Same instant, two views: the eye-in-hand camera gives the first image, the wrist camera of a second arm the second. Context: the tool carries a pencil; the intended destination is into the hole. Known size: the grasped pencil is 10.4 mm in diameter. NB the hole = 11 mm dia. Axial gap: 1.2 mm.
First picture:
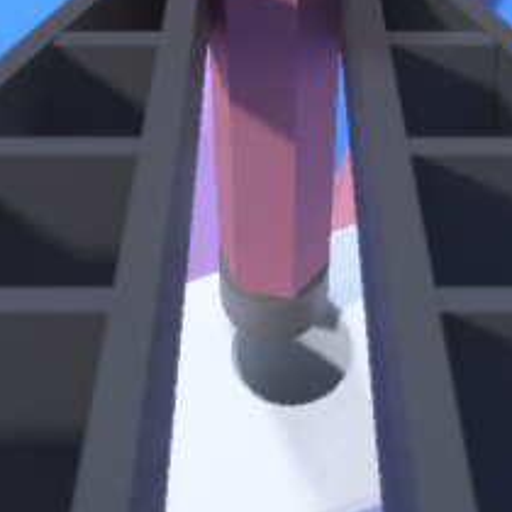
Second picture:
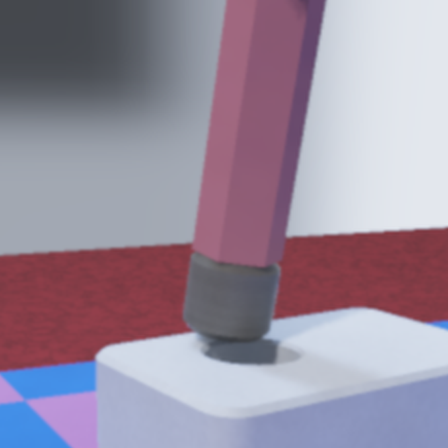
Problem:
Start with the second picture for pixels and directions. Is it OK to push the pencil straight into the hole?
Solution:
No. Swing the pencil's tail end 7° left and 3° to the far side, pivoting on its lower end. Shift the pencil 3 mm right and 4 mm to the near side. Then push it straight in.
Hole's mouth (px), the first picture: (293, 348)
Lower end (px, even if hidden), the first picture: (274, 295)
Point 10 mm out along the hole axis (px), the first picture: (283, 290)
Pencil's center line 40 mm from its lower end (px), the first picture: (274, 58)
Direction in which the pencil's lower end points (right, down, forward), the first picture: [0.00, 0.68, 0.74]
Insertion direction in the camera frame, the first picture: [0.10, 0.74, 0.67]
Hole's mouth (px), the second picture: (252, 351)
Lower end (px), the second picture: (225, 330)
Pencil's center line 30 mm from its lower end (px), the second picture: (266, 63)
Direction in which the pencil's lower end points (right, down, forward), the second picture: [-0.14, 0.92, 0.37]
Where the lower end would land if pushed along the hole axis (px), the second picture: (225, 340)
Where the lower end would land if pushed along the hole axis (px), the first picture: (275, 302)
